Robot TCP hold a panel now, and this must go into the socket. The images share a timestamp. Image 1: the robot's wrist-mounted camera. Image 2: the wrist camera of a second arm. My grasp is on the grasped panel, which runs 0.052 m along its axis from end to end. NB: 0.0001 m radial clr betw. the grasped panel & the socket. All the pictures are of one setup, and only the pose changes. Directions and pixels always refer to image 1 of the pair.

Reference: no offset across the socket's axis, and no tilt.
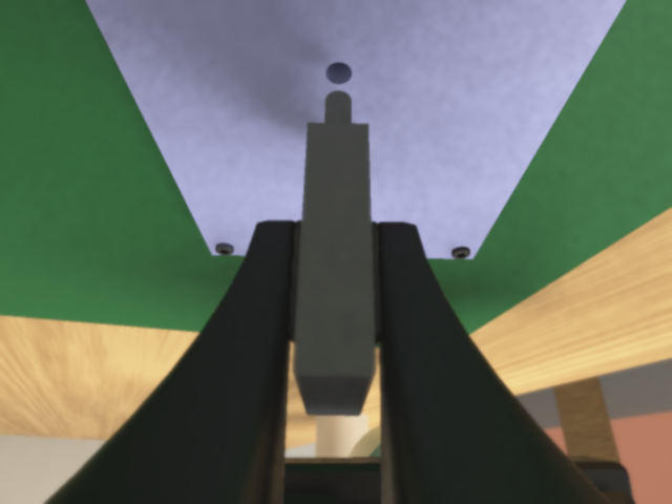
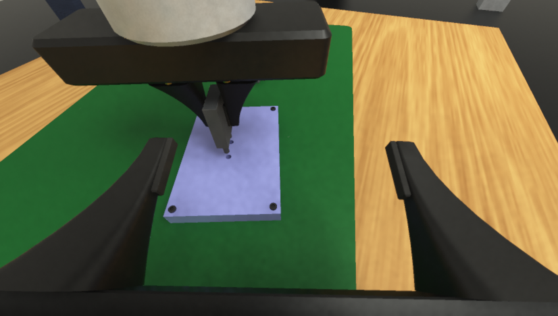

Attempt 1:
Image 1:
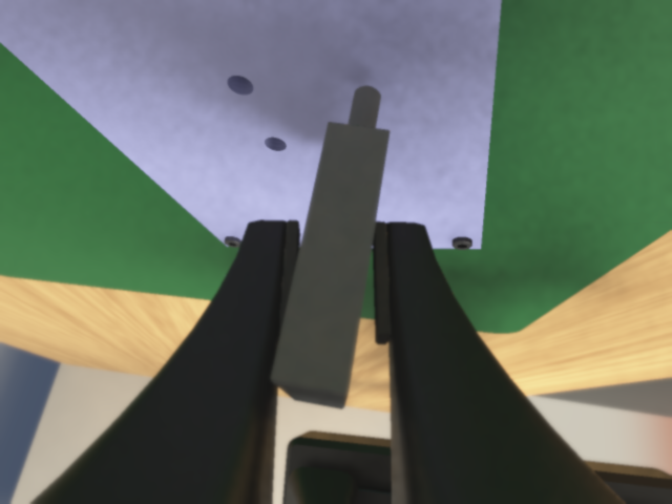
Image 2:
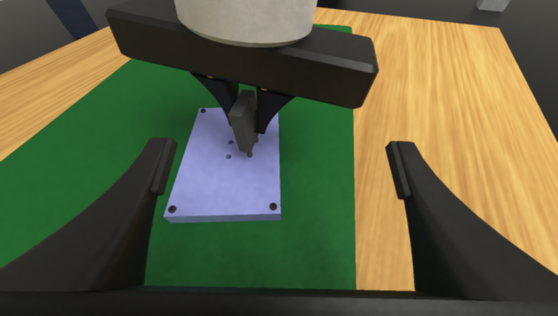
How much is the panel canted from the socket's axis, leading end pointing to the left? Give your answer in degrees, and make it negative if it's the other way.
-3
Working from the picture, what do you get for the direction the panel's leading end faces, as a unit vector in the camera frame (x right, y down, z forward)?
[0.18, -0.92, 0.36]
